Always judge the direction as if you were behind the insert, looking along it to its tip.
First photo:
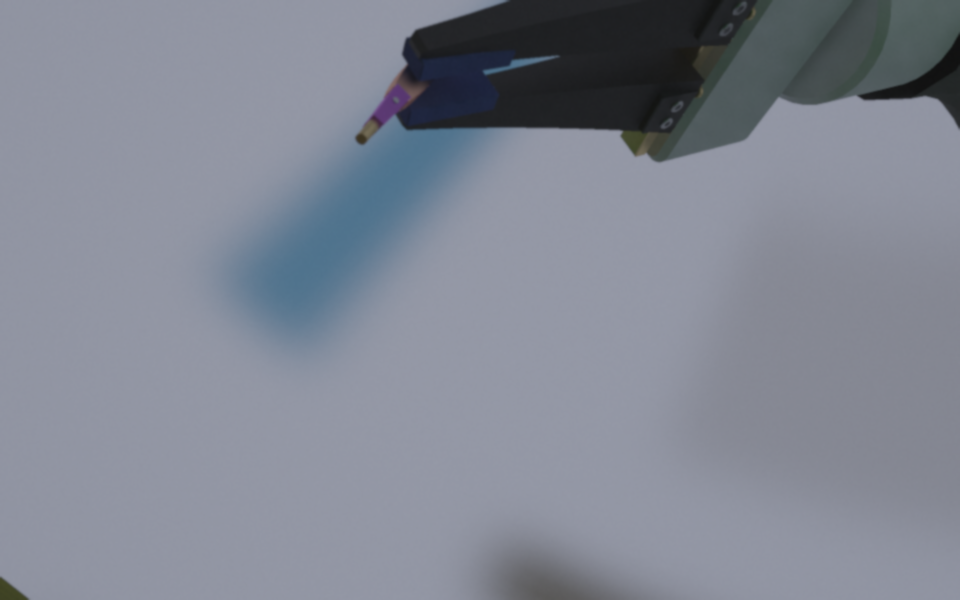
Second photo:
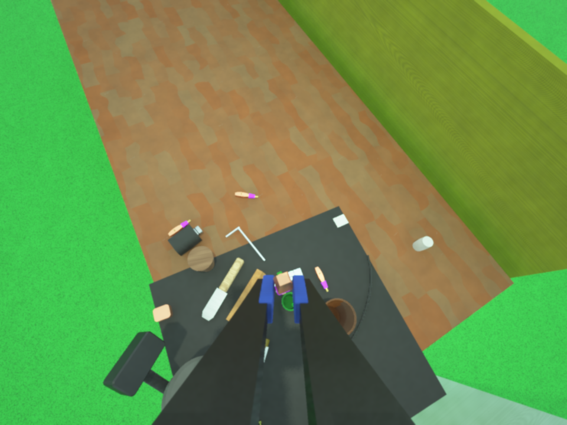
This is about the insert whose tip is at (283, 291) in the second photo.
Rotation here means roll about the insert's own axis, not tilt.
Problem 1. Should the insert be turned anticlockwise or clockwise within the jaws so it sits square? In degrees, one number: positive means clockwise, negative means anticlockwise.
21
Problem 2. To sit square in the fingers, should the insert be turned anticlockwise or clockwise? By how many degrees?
Clockwise, 21°
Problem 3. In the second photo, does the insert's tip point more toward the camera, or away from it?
Away
